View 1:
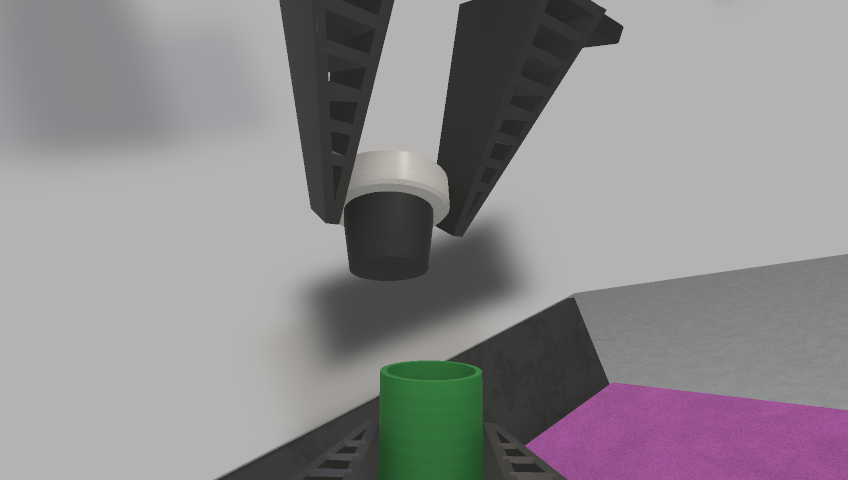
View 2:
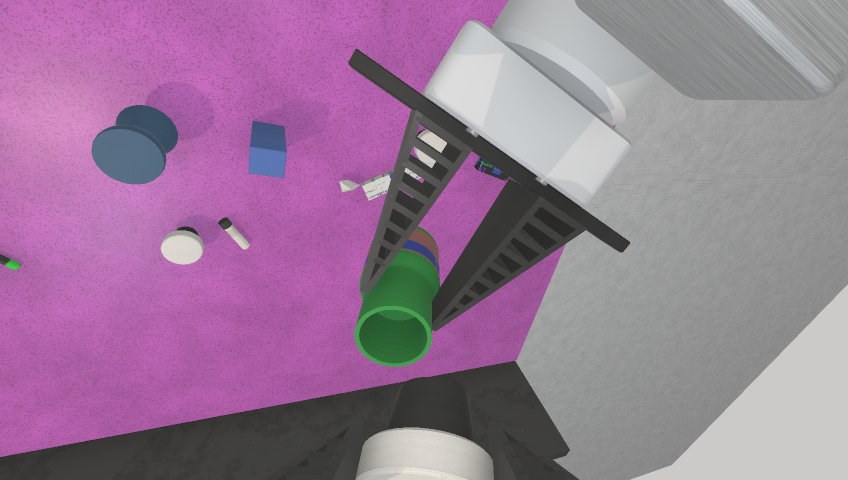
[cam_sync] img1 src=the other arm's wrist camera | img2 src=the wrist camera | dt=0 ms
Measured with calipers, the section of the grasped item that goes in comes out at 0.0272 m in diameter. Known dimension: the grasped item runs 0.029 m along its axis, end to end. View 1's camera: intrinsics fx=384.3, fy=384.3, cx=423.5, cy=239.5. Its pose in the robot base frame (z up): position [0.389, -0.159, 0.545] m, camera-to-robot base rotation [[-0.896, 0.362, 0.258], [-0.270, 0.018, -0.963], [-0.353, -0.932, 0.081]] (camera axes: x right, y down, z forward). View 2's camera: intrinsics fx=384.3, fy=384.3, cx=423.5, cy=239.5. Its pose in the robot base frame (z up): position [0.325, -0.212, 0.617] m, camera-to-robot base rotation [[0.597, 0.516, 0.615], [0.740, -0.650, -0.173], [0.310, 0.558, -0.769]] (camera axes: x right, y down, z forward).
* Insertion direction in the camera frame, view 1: [-0.01, 0.99, -0.13]
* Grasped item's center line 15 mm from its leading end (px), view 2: (428, 443)

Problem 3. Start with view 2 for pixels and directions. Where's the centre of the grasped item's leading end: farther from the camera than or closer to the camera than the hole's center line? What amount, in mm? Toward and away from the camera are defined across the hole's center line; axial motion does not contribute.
2.5 mm closer

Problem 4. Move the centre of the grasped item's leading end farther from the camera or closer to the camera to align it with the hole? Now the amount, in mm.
2.5 mm farther
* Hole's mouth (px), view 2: (393, 337)
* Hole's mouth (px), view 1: (431, 369)
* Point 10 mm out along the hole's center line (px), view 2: (390, 355)
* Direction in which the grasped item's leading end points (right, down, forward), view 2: [0.12, -0.64, 0.76]
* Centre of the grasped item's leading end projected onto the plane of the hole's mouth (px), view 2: (432, 334)

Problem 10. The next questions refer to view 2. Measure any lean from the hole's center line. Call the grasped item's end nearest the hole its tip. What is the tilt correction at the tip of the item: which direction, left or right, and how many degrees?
Left, 5°

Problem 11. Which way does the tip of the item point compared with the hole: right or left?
Right
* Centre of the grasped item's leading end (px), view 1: (389, 269)
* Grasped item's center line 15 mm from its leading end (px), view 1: (389, 223)

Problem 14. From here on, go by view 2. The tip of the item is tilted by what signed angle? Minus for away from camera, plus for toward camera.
+14°
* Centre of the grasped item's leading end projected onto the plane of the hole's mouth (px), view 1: (387, 376)
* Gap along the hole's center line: 30.2 mm
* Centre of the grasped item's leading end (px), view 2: (433, 395)

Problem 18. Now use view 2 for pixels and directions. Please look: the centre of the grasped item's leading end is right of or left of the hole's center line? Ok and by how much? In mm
15.8 mm right

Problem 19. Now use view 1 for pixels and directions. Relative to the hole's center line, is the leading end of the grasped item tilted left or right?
Right
